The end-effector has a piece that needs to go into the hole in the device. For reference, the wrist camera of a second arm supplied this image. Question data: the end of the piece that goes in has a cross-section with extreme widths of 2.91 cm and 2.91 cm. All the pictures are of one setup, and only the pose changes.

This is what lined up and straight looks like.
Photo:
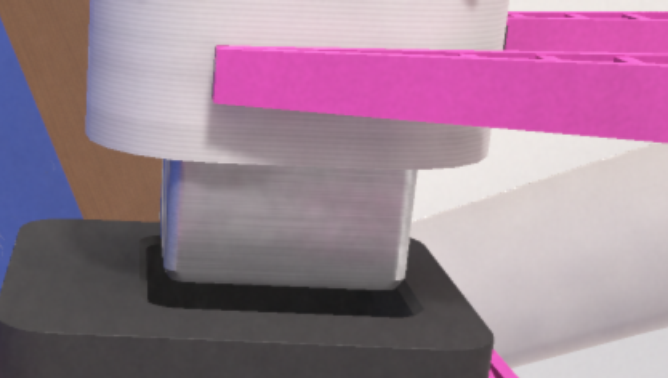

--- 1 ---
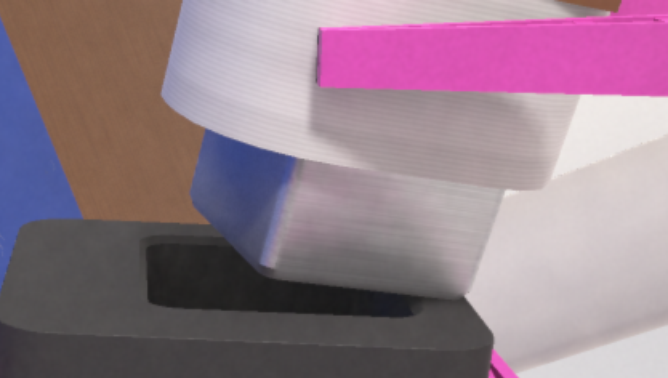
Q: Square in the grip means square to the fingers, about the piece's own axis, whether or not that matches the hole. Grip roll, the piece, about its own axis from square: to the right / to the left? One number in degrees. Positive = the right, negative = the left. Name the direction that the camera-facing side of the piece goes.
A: +17
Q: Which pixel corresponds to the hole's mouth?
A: (271, 272)
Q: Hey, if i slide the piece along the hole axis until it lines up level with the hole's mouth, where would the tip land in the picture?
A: (319, 275)

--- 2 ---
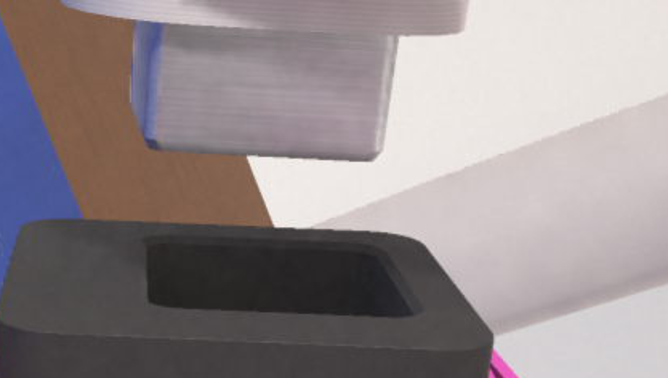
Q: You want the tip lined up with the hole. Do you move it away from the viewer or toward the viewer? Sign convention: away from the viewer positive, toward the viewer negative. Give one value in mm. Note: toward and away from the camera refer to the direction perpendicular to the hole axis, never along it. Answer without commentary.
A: -4
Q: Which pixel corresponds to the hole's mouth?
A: (271, 272)
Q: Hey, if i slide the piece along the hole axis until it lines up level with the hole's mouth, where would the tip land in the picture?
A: (237, 262)

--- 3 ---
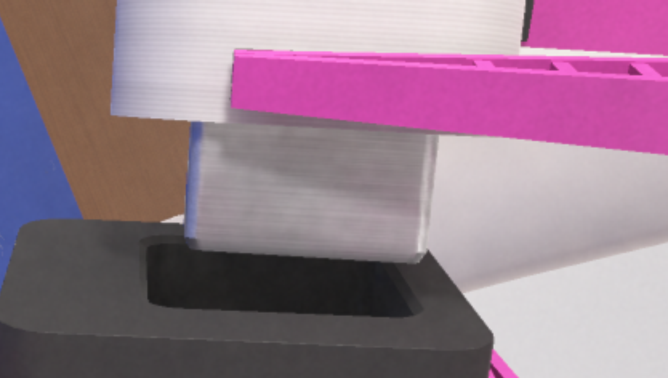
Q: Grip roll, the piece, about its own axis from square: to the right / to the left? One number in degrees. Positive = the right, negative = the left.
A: 0
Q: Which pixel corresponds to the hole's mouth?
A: (271, 272)
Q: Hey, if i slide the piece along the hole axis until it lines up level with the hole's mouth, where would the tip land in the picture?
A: (292, 273)

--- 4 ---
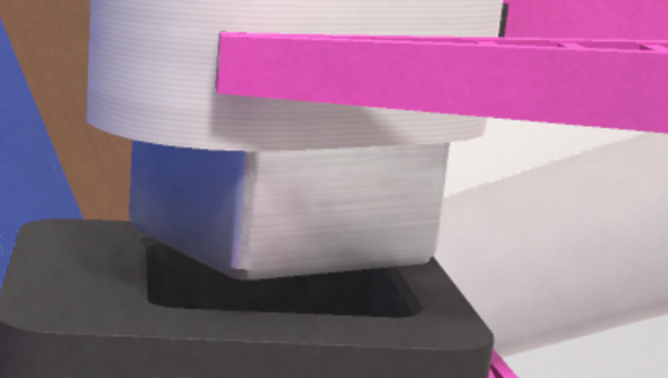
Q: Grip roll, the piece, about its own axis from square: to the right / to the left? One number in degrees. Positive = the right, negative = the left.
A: +26
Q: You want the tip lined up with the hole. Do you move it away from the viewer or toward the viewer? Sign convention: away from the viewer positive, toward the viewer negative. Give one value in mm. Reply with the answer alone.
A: +4
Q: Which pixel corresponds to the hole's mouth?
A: (271, 272)
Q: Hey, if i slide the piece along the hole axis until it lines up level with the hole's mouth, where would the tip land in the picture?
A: (273, 281)

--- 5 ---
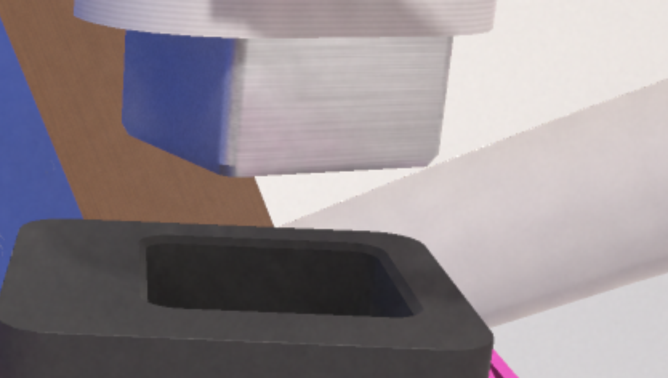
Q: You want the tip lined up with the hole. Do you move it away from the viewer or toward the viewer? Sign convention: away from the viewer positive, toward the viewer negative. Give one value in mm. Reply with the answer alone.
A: +6
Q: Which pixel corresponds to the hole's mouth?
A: (271, 272)
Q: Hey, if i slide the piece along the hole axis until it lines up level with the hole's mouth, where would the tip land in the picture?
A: (261, 285)

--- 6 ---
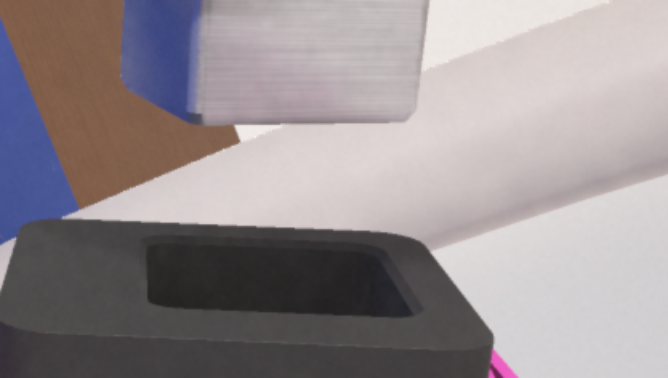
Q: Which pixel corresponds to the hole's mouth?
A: (271, 272)
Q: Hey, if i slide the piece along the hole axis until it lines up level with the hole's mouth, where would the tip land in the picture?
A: (247, 270)

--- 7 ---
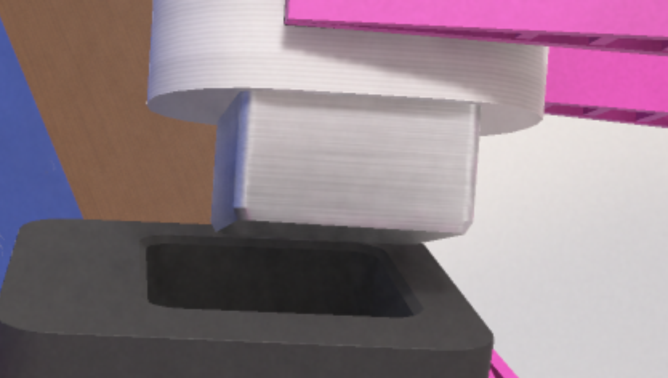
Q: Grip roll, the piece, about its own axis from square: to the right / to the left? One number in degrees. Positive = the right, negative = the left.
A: 0
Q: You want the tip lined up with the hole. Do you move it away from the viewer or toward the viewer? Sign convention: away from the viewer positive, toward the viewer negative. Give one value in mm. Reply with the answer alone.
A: -2
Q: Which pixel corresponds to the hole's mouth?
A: (271, 272)
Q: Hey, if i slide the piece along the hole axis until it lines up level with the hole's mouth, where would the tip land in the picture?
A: (327, 273)
